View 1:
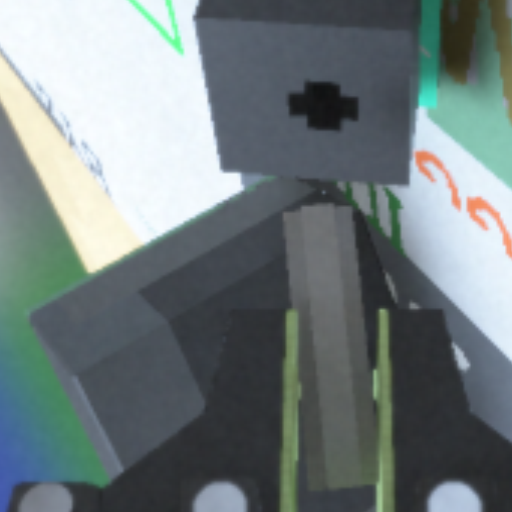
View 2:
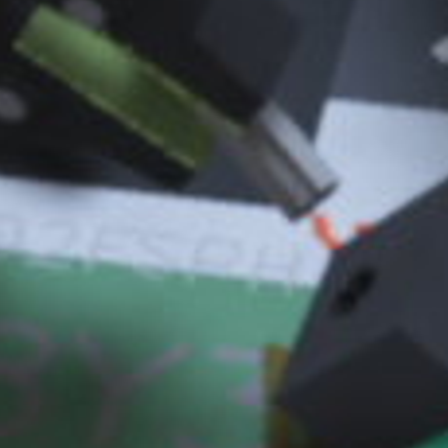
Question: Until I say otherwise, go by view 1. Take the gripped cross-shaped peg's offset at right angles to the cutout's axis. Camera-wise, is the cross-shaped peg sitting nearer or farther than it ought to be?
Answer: farther
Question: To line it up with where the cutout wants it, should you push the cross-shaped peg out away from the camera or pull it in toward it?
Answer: Pull in
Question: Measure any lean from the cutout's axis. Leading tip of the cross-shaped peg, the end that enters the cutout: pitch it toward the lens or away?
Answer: Away
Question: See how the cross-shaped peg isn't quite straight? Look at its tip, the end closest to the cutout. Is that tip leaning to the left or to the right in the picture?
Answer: Left
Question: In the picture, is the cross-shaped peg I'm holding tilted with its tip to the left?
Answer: Yes
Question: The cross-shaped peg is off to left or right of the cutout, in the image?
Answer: Right
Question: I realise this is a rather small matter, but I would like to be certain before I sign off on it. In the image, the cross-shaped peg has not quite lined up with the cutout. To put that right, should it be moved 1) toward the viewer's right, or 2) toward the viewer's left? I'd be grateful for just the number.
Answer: 2
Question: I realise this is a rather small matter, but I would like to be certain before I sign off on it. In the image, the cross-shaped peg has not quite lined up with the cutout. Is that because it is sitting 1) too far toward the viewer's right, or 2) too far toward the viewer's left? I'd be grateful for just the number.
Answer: 1
